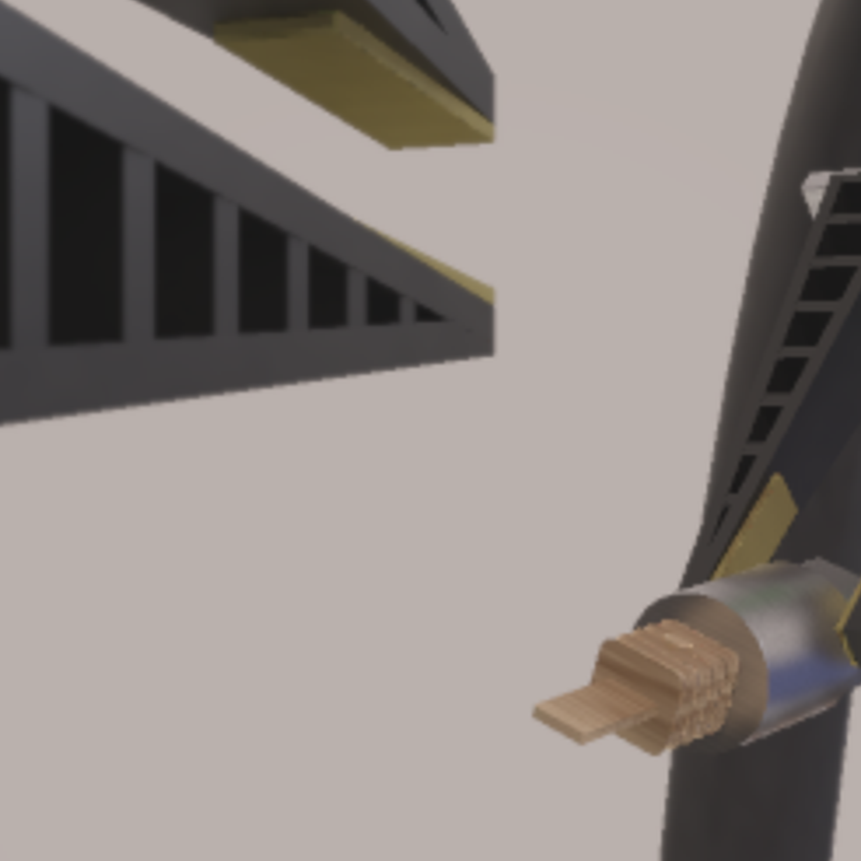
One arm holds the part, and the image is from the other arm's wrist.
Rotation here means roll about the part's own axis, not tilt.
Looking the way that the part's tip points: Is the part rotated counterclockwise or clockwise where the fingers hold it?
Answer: counterclockwise
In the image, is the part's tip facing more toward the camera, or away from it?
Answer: toward
